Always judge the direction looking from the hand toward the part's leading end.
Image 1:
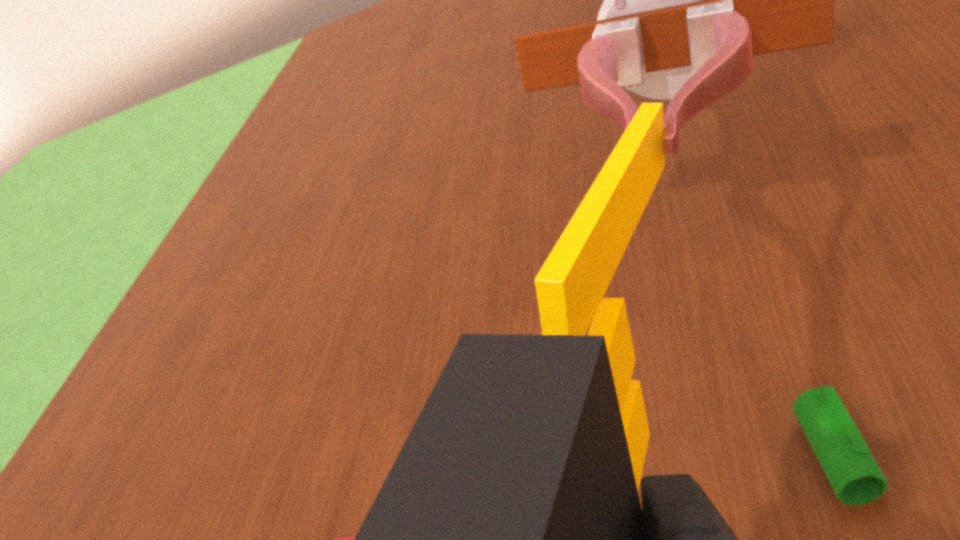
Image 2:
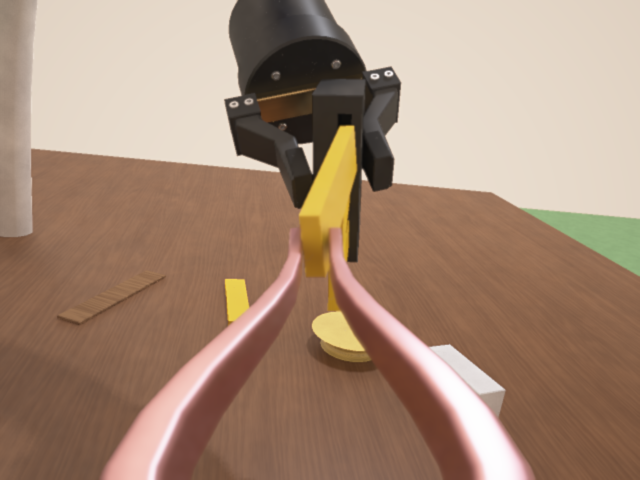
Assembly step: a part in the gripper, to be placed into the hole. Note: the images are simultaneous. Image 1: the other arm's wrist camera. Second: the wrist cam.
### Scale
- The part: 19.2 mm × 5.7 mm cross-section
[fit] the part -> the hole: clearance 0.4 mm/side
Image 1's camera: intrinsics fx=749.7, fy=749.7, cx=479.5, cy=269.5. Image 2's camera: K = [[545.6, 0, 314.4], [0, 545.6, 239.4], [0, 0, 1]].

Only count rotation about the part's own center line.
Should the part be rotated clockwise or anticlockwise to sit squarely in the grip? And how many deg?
5° clockwise
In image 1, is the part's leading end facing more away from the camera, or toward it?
Toward
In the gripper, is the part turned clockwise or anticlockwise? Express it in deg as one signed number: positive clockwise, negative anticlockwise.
-5
